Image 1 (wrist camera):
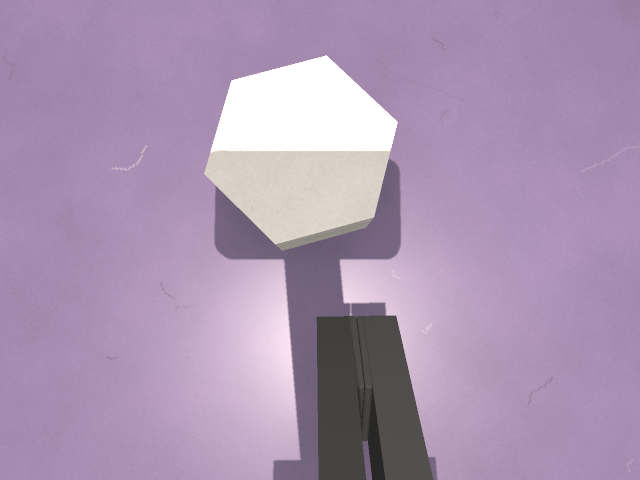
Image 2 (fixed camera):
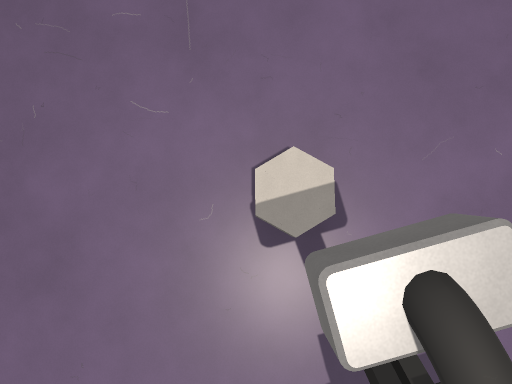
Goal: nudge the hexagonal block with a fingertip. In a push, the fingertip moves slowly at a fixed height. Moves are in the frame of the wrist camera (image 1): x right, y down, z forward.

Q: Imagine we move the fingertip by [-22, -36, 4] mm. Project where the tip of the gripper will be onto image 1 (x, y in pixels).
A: [280, 216]

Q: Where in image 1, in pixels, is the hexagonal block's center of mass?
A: [302, 159]

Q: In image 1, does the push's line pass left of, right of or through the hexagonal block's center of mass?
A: Left of it

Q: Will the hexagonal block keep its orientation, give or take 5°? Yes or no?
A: No

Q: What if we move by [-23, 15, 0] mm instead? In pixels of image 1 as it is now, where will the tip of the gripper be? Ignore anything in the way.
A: [273, 394]
